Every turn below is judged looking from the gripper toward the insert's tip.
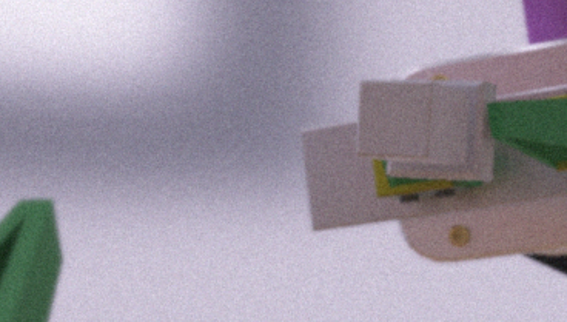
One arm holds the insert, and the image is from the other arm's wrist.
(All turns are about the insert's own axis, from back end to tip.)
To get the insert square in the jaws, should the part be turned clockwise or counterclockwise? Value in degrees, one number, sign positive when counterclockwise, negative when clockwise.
-10
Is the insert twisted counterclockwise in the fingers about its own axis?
Yes
